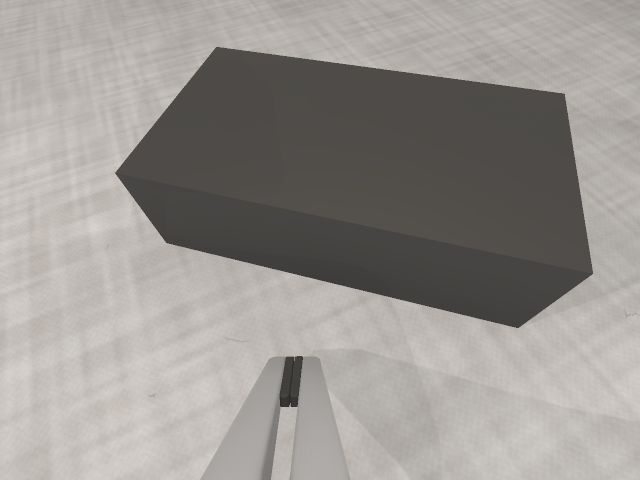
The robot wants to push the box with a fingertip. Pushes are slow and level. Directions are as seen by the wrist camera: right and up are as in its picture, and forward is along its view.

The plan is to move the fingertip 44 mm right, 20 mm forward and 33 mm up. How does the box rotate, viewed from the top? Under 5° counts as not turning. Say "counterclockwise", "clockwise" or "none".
counterclockwise

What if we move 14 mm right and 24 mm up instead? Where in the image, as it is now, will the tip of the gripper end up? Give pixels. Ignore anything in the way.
[340, 283]

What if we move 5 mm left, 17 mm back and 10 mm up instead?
[268, 345]
